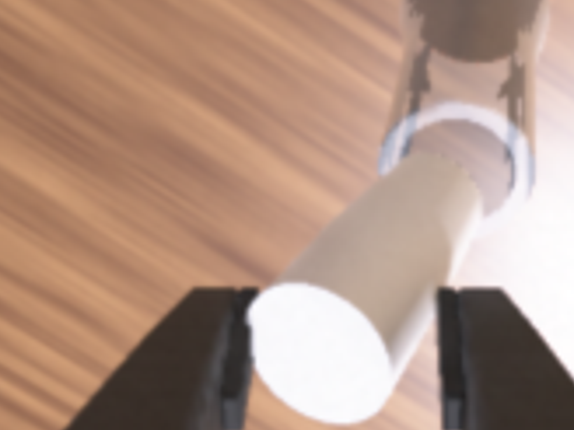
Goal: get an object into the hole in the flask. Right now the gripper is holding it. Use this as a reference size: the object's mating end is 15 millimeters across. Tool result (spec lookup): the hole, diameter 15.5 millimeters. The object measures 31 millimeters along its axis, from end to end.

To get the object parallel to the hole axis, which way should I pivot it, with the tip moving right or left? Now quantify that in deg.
left, 17°
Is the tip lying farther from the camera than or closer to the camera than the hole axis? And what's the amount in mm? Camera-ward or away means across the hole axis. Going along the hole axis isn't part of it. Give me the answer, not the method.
closer, 2.5 mm
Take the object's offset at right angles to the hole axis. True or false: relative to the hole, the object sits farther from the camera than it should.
False
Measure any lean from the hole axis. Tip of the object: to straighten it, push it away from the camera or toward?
Away
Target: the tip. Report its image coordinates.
(433, 198)
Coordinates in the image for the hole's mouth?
(456, 172)
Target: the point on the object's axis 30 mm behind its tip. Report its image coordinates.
(321, 347)
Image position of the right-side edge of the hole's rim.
(515, 180)
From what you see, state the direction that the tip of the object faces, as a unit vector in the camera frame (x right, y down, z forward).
[0.40, -0.34, 0.85]
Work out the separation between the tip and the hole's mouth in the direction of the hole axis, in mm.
11.3 mm
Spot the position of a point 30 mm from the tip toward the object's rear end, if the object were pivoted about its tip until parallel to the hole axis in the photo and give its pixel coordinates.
(411, 357)
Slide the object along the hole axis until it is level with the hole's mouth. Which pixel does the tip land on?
(440, 152)
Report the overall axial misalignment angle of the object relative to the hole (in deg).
18°
